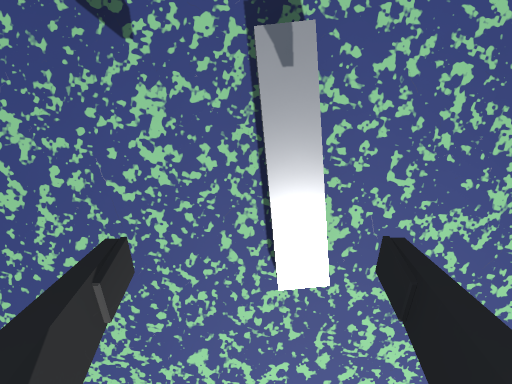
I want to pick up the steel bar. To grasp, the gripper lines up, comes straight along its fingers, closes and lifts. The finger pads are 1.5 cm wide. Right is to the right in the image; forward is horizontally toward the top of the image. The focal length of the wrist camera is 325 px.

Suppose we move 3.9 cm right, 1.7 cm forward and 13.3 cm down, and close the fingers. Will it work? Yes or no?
Yes
